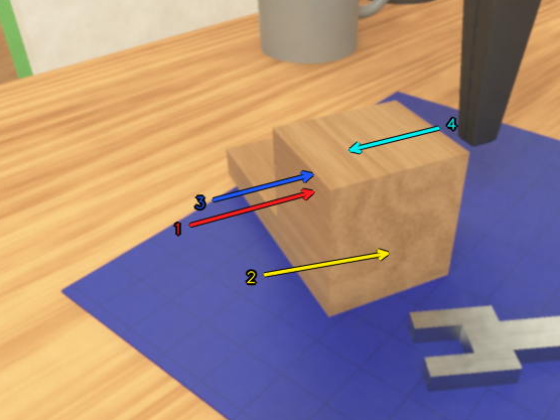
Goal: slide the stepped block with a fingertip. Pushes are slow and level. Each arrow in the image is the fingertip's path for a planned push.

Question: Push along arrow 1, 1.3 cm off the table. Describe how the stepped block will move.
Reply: It slides, and turns clockwise by about 25° (seen from above).

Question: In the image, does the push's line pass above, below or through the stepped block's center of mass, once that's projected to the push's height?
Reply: Above it

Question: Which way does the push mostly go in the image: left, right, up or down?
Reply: right

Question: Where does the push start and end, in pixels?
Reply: From [191, 225] to [311, 192]
